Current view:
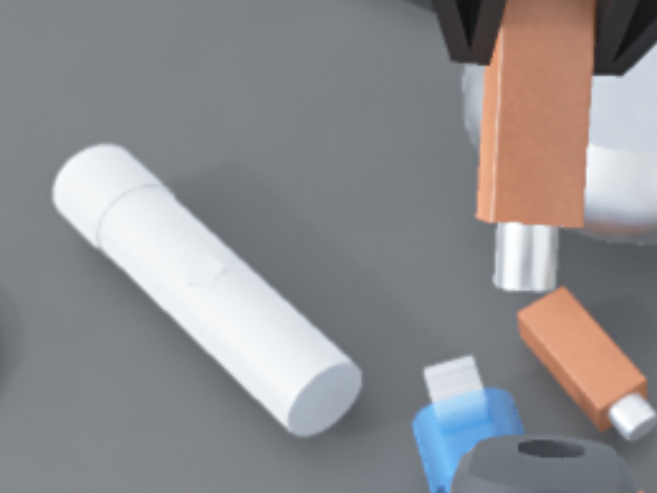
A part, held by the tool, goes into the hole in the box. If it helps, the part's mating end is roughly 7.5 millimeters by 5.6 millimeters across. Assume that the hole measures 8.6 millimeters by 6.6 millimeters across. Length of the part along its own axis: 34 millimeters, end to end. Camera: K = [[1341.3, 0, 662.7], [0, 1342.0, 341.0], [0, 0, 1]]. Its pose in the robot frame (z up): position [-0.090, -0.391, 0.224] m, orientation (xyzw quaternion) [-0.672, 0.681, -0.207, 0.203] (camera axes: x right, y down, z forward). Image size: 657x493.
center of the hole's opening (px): (551, 448)
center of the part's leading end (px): (524, 287)
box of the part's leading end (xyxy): [494, 284, 555, 291]
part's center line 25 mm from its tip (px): (540, 20)
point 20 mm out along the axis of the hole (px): (564, 245)
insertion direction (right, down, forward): [-0.07, 0.99, 0.12]
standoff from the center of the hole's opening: 16 mm
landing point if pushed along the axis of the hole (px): (514, 449)
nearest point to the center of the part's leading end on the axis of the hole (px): (561, 288)
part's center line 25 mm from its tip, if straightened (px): (540, 20)

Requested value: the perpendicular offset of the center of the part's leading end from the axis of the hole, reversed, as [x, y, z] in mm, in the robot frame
[0.9, -3.4, -1.5]

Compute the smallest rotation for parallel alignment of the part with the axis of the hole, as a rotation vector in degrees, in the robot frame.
[0, 0, 0]

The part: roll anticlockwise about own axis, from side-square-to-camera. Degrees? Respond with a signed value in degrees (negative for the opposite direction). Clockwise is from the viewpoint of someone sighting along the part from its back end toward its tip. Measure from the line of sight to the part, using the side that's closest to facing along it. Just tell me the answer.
8

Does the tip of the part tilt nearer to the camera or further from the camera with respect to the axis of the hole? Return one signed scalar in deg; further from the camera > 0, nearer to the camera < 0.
0

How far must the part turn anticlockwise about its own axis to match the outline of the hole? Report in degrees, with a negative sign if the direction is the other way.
-10
